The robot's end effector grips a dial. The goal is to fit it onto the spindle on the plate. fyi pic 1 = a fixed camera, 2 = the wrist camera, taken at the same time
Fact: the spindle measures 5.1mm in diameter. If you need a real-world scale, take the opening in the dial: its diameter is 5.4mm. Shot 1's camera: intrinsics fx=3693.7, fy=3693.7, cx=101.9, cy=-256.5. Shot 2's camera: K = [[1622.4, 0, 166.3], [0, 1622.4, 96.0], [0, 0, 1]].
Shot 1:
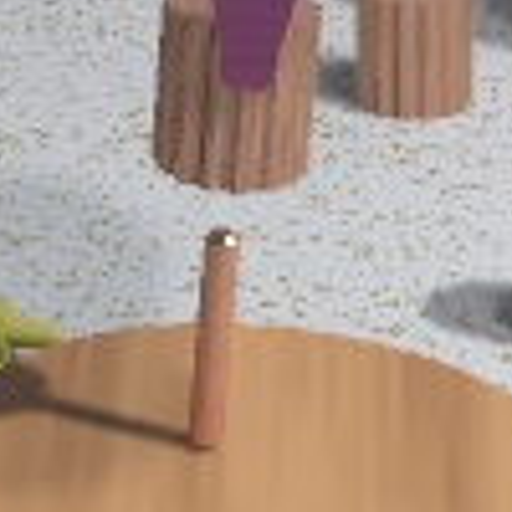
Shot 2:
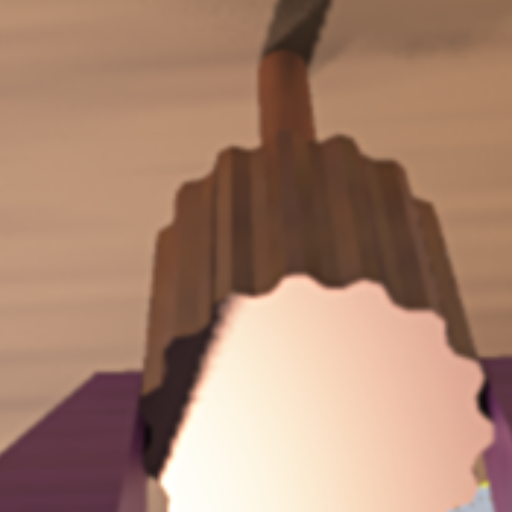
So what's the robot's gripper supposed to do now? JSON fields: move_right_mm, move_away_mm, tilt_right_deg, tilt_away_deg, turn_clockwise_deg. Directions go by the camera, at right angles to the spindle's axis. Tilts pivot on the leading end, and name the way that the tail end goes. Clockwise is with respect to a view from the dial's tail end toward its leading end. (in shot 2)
{"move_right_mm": 0.0, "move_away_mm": 0.0, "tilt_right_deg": 0, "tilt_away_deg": 0, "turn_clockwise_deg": 0}
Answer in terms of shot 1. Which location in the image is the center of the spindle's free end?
[223, 231]
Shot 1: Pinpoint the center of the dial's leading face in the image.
[229, 162]
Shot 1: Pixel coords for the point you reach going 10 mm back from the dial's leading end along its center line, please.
[235, 95]
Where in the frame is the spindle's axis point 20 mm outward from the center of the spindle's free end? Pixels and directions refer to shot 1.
[234, 96]
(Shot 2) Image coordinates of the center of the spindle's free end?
[294, 207]
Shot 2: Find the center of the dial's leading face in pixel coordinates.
[299, 264]
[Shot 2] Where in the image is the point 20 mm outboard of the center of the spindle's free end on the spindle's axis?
[305, 327]
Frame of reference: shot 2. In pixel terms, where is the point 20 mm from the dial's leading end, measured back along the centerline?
[312, 406]
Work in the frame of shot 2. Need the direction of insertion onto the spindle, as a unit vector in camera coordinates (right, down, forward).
[0.04, -0.35, 0.94]
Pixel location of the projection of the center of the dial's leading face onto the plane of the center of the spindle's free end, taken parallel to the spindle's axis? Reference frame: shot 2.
[294, 207]
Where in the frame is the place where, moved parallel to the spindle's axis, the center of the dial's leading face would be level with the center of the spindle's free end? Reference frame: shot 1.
[223, 231]
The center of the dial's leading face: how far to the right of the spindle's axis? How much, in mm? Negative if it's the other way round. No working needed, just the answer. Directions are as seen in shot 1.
0
